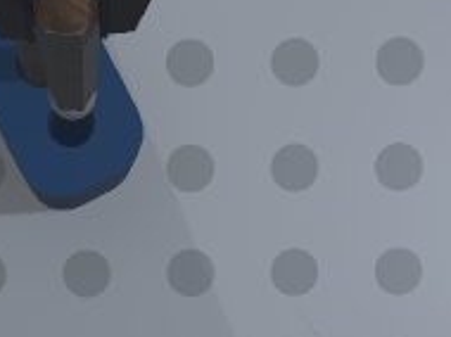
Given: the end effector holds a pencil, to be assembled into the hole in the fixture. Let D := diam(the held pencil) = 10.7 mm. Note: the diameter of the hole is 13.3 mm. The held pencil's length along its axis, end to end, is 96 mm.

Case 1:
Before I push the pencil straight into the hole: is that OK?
Yes. It's lined up and straight, so guide it straight in.
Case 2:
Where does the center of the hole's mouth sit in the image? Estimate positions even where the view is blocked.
(70, 123)
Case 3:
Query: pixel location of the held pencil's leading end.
(72, 97)
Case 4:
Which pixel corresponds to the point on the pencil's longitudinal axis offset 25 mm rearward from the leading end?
(71, 76)
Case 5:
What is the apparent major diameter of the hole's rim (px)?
48
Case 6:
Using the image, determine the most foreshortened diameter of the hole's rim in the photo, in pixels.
48
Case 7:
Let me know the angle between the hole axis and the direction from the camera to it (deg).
9
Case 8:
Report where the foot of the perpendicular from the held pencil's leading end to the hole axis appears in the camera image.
(68, 94)
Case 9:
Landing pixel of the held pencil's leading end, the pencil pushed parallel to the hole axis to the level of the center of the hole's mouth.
(74, 125)
